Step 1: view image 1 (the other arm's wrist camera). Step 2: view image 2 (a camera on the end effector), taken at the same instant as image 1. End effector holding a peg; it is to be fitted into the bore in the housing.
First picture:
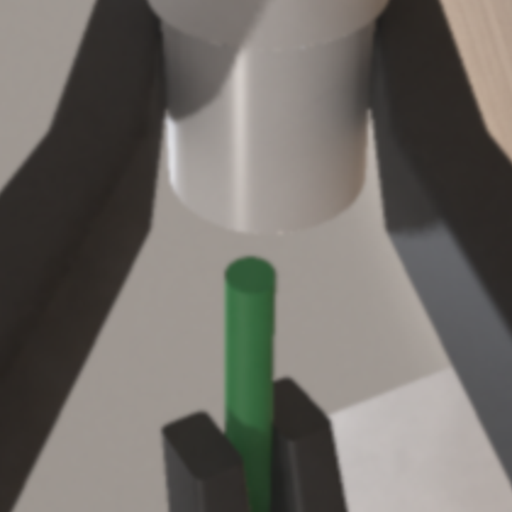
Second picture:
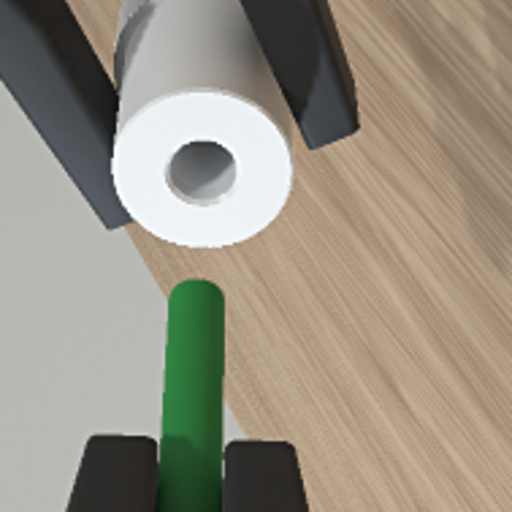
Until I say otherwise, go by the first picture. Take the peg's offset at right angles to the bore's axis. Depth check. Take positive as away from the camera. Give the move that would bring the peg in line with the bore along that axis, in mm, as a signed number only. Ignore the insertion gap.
-4.0

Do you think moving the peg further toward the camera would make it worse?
No

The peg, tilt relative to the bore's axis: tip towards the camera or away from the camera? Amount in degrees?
Towards, 1.9°

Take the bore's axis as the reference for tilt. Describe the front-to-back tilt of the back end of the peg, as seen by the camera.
Leaning away from the camera

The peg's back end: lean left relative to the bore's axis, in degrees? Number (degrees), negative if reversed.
1.0

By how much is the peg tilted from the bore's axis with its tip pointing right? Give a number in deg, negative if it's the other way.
1.0
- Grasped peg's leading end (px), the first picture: (250, 272)
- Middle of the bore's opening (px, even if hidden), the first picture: (268, 170)
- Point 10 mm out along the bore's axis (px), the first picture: (268, 236)
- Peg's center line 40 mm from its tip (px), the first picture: (247, 471)
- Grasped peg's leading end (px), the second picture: (197, 299)
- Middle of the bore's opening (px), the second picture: (203, 173)
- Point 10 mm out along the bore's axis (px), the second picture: (201, 219)
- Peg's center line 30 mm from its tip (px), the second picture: (190, 487)
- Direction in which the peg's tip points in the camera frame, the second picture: [0.01, -0.75, 0.66]
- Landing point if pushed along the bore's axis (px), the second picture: (200, 204)
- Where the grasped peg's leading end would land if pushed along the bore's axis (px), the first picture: (249, 150)
